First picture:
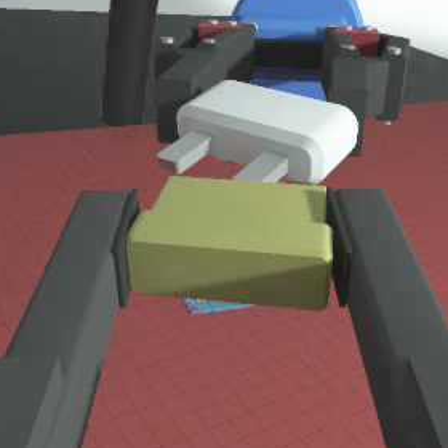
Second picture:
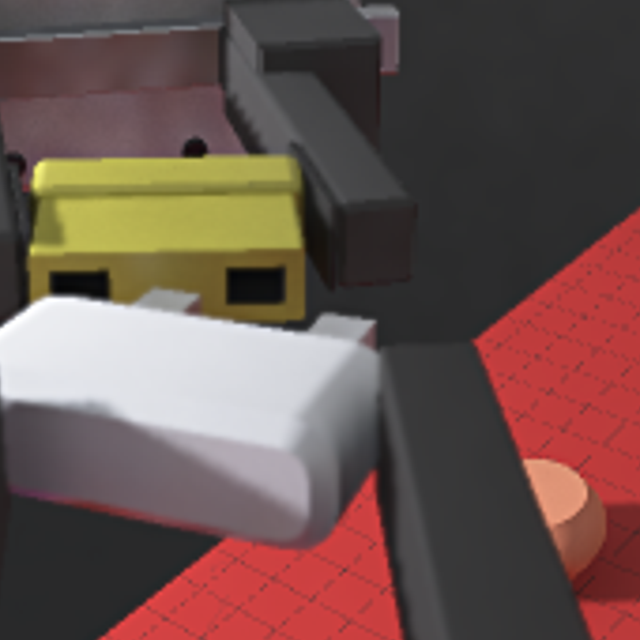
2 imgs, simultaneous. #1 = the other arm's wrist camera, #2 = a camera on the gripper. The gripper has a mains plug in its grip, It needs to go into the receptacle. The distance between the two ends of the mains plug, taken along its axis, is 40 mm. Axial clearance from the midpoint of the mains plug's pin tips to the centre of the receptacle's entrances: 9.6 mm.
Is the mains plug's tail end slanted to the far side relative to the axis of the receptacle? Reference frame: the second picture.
No

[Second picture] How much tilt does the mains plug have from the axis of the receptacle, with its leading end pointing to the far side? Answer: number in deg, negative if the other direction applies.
+7

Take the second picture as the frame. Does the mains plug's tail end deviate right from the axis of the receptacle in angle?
No

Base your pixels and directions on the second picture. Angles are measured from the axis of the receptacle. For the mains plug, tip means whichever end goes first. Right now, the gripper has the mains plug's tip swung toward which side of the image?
Right

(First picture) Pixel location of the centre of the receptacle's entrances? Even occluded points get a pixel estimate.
[246, 201]

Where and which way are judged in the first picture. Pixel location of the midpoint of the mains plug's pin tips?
[203, 177]

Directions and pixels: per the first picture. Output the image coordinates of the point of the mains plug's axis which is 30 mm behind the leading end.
[268, 126]

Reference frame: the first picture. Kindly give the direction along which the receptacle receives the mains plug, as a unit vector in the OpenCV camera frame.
[-0.17, 0.48, -0.86]

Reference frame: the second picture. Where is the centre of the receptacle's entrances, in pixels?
[167, 287]

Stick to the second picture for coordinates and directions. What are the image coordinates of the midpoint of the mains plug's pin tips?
[263, 318]

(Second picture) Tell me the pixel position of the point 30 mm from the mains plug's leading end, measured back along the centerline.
[158, 420]

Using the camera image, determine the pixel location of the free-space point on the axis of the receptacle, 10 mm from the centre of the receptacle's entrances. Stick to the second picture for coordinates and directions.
[167, 325]

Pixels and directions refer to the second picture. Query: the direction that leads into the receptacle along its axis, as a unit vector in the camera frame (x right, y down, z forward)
[-0.03, -0.37, 0.93]

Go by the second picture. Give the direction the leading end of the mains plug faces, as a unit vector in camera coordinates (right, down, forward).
[0.38, -0.26, 0.89]

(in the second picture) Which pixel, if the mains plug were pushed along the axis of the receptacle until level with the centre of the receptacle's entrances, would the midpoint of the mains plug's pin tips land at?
[258, 282]

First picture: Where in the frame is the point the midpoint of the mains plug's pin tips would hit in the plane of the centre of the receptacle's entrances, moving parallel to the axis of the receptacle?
[195, 196]
